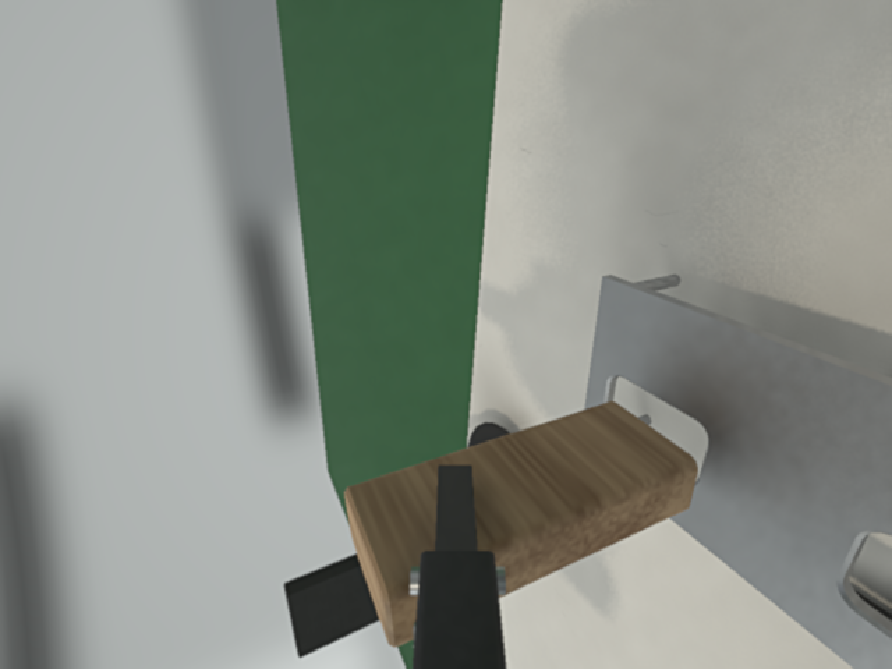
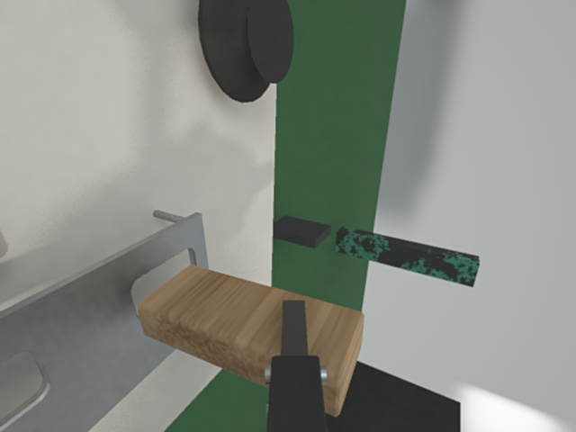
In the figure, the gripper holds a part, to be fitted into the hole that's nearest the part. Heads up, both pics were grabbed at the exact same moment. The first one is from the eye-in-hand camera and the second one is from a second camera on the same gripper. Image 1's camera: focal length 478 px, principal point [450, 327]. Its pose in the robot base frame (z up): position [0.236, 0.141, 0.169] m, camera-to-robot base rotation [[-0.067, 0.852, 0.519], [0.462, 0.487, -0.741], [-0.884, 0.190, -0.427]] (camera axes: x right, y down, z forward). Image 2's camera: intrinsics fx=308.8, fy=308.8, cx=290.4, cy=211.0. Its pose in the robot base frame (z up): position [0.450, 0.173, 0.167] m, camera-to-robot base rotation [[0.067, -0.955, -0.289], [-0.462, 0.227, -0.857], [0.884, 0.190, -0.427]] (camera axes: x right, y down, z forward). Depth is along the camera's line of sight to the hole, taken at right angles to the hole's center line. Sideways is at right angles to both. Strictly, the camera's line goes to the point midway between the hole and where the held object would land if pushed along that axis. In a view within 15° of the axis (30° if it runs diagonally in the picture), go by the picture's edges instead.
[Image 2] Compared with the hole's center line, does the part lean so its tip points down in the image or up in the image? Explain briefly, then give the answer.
Tip at [169, 297]
50 mm back along its center line: [249, 324]
If it were straight, that would be at [246, 330]
The difference has a component of 6.3 px up in the image
At about 2.28 px/mm, that's 6.3 / 2.28 = 2.8 mm
Its back end leans asin(2.8 / 50) = 3° that way, so its tip points down in the image
Answer: down

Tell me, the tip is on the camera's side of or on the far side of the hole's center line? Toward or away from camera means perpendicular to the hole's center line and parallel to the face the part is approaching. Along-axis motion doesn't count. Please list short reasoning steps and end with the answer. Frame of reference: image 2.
Image 2: tip at [169, 297], hole at [168, 281]
Image 1: tip at [647, 450], hole at [648, 427]
Let g be the gap along the axis, d the offset away from image 2's camera, and s the offset downward in image 2
s ≈ 7.1 mm
In image 2 it looks 4.4 mm out along the axis: 0.74 g + 0.67 d - 0.02 s = 4.4
In image 1 it looks 6.9 mm across the axis (down is positive): -0.99 d + 0.14 s = 6.9
Solving: g = 11.5 mm, d = -6.0 mm
Answer: camera's side

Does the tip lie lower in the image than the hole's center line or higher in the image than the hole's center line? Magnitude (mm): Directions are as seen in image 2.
7.1 mm lower
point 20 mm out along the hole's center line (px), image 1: [608, 443]
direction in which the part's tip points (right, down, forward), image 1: [0.91, -0.20, 0.38]
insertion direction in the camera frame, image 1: [0.88, -0.19, 0.43]
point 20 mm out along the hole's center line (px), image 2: [194, 292]
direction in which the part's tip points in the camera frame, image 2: [-0.91, -0.15, 0.40]
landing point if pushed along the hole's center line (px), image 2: [155, 291]
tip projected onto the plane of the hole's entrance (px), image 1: [669, 441]

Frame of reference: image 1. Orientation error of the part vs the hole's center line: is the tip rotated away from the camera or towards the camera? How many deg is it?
3 degrees towards

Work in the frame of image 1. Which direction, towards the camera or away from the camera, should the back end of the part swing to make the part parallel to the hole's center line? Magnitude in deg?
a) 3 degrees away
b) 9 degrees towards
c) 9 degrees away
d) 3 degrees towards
d
